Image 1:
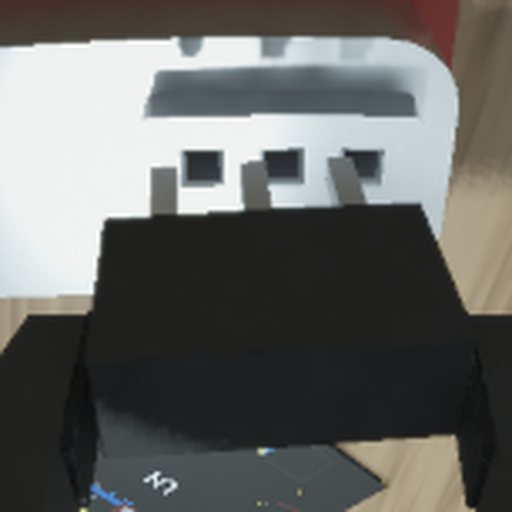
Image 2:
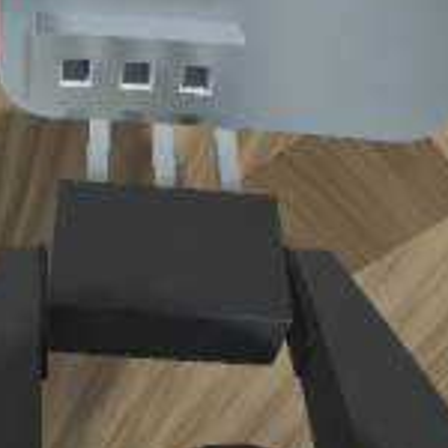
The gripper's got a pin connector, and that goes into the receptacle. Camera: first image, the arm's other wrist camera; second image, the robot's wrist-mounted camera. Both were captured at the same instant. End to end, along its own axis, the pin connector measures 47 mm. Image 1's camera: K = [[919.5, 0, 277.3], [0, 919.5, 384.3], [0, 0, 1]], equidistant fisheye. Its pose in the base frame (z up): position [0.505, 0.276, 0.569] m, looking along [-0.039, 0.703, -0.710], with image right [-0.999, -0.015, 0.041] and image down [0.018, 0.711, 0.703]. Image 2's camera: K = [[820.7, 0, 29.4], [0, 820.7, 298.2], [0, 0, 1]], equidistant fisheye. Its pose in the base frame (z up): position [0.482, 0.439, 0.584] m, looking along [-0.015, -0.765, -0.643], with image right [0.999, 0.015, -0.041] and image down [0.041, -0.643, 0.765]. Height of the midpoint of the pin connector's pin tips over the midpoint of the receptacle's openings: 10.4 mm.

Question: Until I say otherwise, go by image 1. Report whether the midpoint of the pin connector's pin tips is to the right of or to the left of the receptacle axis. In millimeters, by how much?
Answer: left, 4 mm
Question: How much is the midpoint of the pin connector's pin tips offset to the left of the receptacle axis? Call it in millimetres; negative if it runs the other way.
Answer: 4
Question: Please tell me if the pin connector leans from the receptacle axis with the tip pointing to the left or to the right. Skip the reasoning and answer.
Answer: left
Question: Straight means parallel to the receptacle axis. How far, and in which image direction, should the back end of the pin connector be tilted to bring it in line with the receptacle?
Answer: 3° to the left
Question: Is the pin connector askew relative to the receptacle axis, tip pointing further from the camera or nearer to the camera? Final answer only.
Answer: further
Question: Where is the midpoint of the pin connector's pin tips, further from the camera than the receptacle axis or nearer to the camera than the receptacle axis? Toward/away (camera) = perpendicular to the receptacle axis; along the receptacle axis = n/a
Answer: nearer
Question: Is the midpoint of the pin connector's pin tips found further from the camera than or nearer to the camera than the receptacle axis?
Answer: nearer
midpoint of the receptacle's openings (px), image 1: [282, 167]
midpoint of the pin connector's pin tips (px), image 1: [252, 172]
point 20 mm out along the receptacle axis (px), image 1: [288, 244]
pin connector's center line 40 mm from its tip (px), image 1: [277, 355]
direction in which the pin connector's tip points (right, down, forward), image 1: [-0.09, -0.65, 0.75]
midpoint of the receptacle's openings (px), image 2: [137, 75]
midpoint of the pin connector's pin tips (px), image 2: [161, 131]
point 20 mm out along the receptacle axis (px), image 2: [143, 139]
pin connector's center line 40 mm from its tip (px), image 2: [166, 299]
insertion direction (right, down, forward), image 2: [0.04, -0.76, 0.64]
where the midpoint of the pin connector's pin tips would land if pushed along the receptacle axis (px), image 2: [157, 99]
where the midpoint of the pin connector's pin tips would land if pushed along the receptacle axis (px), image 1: [251, 136]
